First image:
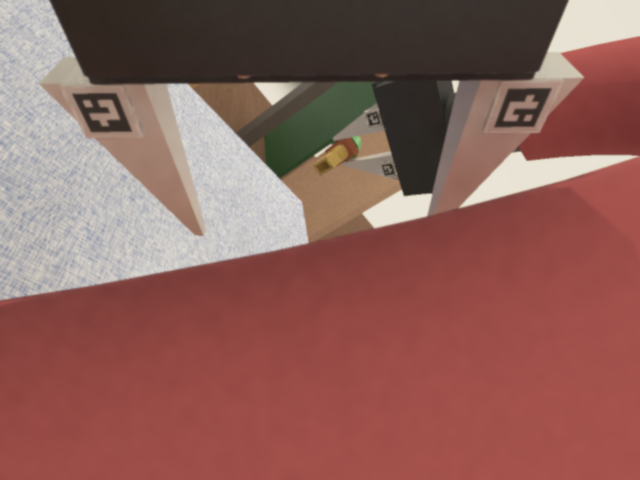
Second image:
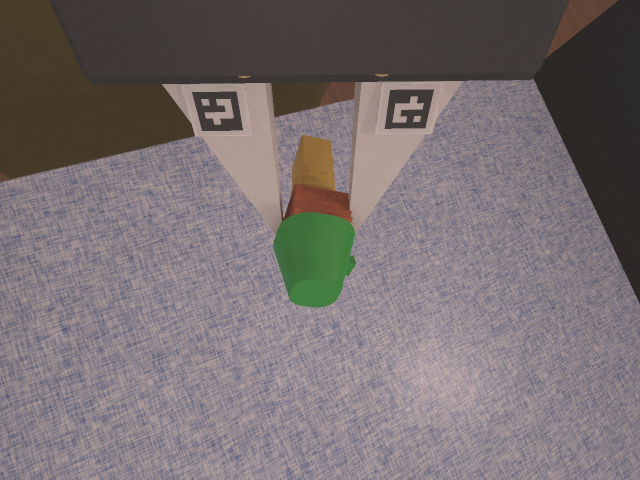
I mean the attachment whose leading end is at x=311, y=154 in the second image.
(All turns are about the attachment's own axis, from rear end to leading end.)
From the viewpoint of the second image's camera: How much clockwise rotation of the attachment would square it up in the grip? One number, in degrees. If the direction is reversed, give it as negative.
-16
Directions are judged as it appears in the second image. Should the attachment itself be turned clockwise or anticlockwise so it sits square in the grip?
anticlockwise
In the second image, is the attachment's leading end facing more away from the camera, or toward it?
away
